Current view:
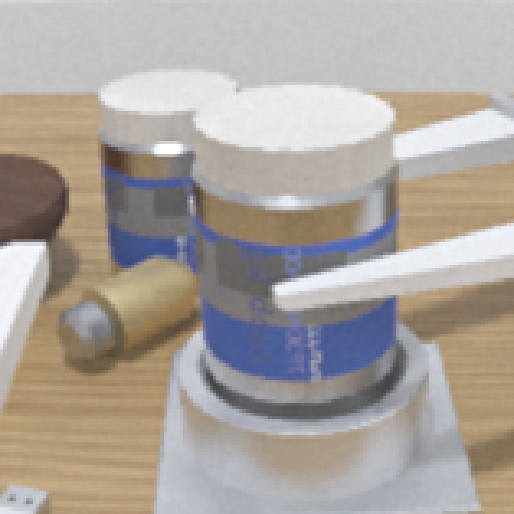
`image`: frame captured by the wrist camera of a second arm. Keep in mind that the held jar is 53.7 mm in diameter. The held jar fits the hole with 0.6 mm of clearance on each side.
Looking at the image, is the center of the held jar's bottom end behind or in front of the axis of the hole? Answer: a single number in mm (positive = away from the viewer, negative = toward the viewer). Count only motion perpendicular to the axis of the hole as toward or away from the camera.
+1.6
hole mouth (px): (302, 360)
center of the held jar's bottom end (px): (300, 356)
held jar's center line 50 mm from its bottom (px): (296, 191)
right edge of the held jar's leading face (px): (388, 353)
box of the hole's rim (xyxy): [205, 312, 400, 416]
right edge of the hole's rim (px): (400, 357)
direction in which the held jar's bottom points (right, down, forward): [-0.02, 0.91, 0.41]
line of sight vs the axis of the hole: 58°
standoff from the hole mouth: 0.4 mm
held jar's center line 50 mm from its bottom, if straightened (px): (296, 192)
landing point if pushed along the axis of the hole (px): (300, 357)
